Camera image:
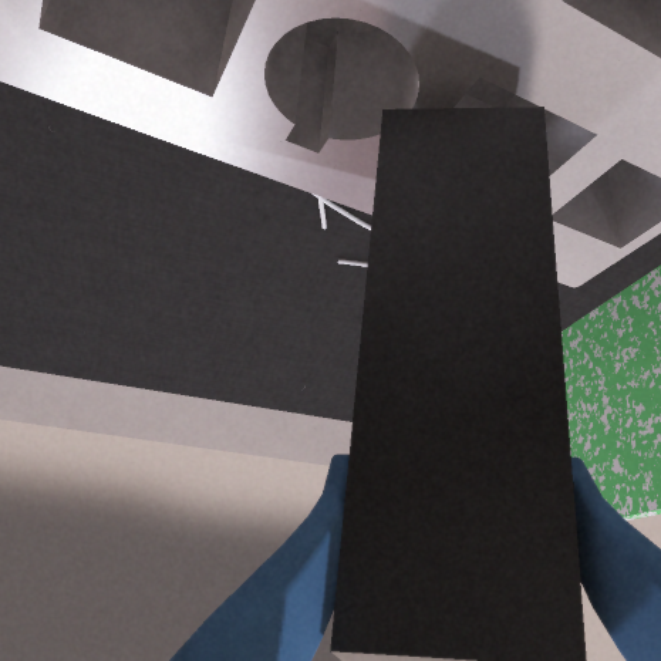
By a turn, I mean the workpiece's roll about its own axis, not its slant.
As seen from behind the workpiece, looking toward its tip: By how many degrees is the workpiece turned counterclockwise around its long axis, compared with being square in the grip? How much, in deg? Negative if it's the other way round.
3
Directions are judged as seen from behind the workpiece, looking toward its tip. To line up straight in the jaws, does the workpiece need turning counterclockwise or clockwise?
clockwise
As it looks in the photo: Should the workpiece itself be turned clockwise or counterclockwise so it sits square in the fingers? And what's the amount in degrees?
clockwise, 3°
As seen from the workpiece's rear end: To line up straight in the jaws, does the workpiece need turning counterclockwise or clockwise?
clockwise
